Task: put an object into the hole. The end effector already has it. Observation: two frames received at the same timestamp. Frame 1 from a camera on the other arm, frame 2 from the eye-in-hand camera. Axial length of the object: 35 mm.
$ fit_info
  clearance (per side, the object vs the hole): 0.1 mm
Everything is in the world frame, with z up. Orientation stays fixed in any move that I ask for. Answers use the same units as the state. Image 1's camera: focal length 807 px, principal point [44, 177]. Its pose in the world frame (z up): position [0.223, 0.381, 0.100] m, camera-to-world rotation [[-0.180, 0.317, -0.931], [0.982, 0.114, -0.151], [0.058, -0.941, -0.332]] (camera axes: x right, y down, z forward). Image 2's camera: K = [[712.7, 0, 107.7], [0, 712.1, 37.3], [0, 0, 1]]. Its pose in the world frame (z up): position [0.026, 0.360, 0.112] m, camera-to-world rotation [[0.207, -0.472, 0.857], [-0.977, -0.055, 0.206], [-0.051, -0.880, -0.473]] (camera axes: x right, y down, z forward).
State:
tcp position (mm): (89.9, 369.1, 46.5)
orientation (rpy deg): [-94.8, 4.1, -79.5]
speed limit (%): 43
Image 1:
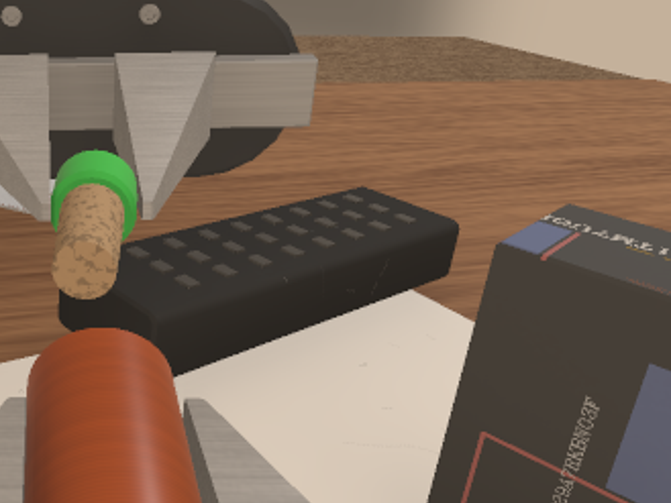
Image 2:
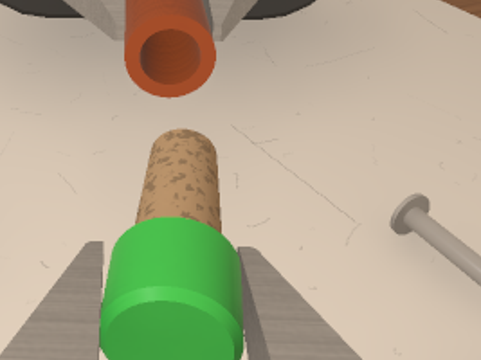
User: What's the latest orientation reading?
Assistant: [-94.8, 4.1, -79.5]
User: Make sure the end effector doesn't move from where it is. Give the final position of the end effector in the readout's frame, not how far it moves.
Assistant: (89.9, 369.1, 46.5)
